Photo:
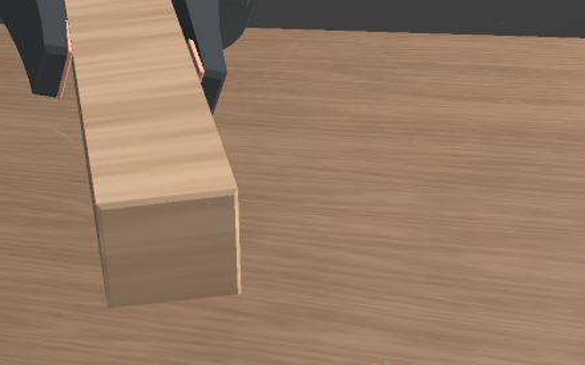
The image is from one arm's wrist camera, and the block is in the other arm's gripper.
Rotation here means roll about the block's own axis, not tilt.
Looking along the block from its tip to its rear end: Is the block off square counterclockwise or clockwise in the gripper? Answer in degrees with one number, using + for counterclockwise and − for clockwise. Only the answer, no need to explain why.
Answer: 18
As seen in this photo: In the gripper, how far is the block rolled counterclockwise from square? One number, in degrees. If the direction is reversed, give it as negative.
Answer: 18
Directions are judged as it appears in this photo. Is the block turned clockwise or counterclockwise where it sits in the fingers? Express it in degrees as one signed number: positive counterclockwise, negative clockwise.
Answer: 18
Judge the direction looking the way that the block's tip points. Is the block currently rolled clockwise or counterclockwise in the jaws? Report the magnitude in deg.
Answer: clockwise, 18 degrees
